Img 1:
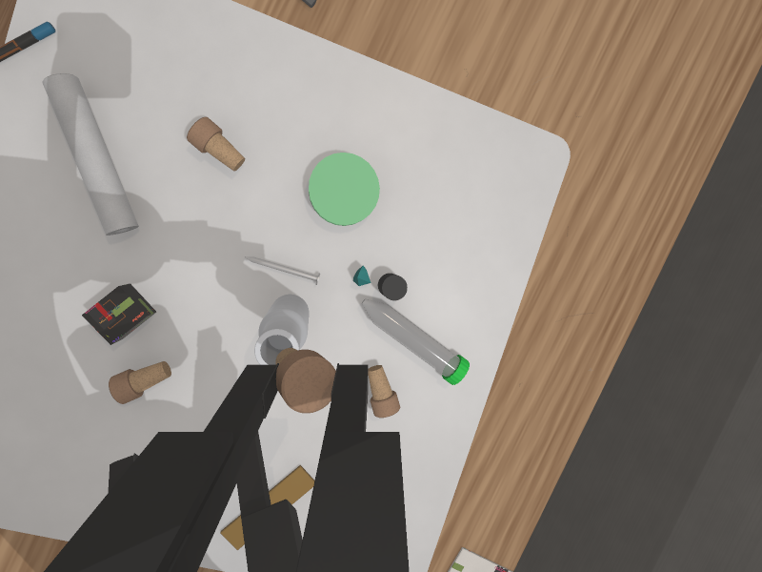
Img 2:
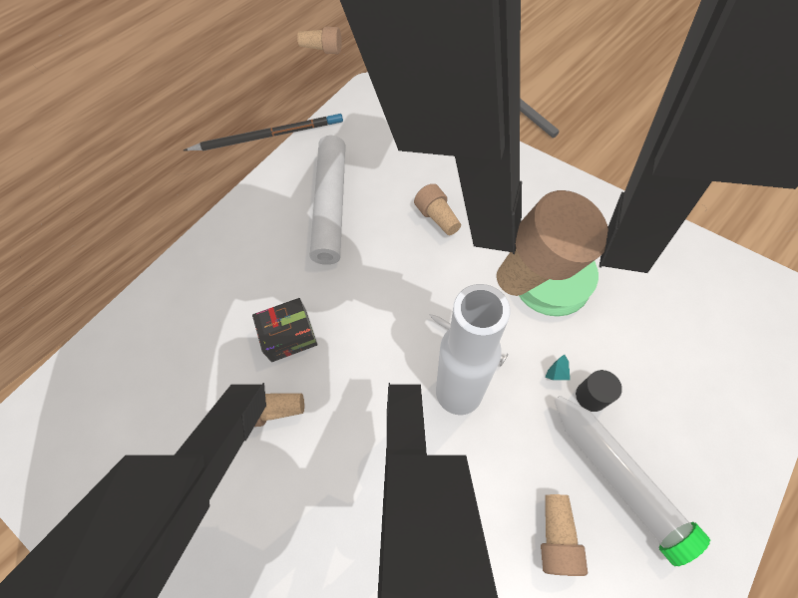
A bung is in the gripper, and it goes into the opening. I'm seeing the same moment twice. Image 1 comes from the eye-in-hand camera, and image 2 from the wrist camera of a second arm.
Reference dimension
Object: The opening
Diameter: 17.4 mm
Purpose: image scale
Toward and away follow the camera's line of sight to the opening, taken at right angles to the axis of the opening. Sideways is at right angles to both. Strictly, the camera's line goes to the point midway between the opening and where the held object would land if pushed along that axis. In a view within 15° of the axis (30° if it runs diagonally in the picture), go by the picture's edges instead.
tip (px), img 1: (289, 361)
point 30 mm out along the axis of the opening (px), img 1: (271, 366)
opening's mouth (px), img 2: (481, 308)
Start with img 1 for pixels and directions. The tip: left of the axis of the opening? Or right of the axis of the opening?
right
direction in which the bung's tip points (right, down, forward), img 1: [-0.41, -0.09, 0.91]
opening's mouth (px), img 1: (276, 350)
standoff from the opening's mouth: 27 mm
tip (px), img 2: (513, 278)
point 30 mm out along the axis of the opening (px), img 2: (491, 272)
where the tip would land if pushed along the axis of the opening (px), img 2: (501, 310)
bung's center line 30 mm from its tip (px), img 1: (305, 378)
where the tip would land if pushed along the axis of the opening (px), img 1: (292, 347)
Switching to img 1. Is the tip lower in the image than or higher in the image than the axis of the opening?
higher
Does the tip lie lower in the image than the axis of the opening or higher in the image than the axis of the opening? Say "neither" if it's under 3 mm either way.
neither
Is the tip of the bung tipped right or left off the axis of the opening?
left
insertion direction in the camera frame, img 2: [0.04, 0.44, 0.90]
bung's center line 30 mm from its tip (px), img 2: (556, 239)
